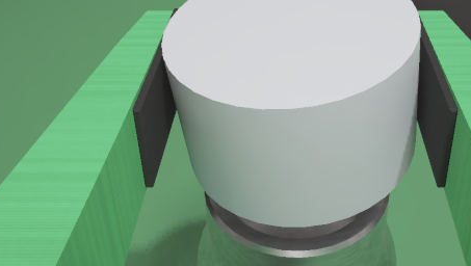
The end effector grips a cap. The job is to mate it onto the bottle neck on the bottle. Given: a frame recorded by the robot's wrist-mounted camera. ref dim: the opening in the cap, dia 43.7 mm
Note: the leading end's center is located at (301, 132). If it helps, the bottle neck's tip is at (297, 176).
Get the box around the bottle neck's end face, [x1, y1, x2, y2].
[207, 119, 386, 250]

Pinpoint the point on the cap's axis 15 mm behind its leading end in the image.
(295, 78)

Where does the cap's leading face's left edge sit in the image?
(191, 138)

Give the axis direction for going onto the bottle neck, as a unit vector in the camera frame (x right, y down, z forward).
[0.00, 0.88, 0.48]

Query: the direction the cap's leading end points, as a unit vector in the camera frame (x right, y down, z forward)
[0.08, 0.84, 0.54]

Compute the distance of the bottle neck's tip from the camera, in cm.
13.3 cm

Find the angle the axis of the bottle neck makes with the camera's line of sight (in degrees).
45.3

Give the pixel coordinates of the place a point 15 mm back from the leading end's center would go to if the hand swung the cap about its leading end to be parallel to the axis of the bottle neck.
(302, 75)

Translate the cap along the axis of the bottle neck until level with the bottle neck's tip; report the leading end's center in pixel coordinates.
(301, 177)

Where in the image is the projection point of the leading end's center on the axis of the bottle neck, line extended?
(297, 131)

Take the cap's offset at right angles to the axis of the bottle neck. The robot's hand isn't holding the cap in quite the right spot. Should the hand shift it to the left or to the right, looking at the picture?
It should shift it to the left.

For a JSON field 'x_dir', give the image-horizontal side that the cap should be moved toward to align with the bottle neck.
left

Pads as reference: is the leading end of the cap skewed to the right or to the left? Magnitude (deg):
4.8 degrees right

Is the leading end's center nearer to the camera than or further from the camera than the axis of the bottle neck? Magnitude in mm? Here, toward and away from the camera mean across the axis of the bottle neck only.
0.4 mm nearer

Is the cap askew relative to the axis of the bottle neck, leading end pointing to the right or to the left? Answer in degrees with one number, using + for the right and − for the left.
4.8

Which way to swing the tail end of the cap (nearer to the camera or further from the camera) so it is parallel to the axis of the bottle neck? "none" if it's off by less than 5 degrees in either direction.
none

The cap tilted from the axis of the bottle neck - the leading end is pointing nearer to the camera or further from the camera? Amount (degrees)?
3.7 degrees further
